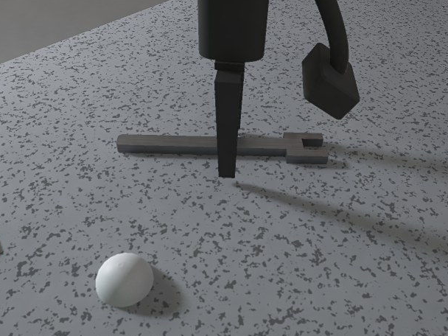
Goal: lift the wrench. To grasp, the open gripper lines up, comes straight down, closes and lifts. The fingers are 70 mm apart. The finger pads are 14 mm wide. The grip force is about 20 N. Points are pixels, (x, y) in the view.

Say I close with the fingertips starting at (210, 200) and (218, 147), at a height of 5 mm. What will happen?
A finger hits the wrench on the way in.
